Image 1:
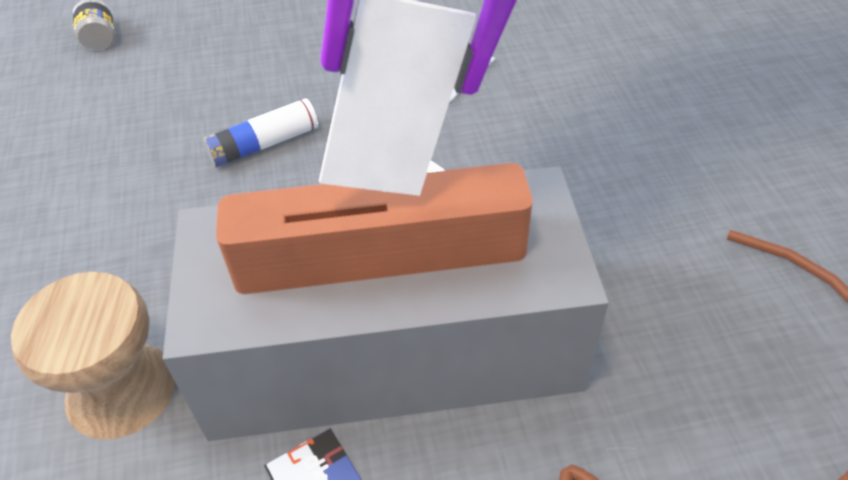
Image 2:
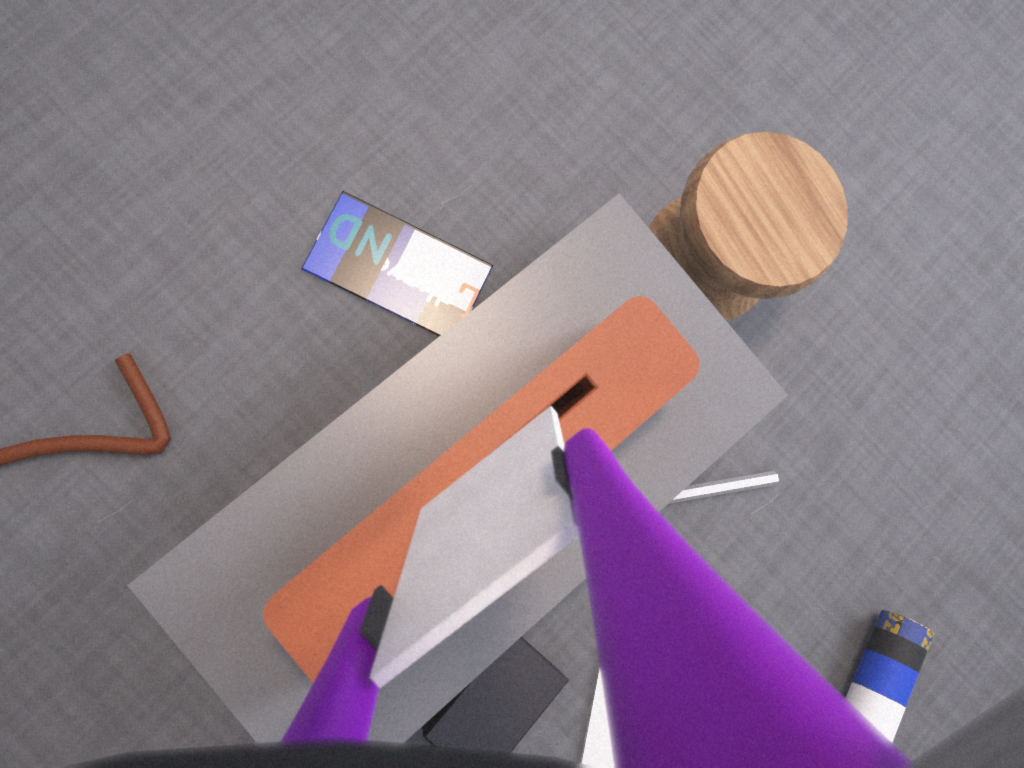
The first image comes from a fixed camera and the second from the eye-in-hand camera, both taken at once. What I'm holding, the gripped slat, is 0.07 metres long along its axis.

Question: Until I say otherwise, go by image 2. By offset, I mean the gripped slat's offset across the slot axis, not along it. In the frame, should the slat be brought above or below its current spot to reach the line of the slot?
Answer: Above
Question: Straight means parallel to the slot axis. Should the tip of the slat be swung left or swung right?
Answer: It should be swung left.
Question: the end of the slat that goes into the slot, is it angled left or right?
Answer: right
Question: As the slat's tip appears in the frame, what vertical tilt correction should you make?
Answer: Tip tilted down
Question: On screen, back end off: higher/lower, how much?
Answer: Lower, 18.9°
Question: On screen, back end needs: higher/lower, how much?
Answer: Higher, 18.9°
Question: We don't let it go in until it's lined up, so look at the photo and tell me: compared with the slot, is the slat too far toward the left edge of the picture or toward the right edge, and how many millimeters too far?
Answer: Toward the left edge, 11.6 mm
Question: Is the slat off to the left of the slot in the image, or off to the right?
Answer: It's off to the left.
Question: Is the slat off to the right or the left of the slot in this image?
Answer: The left
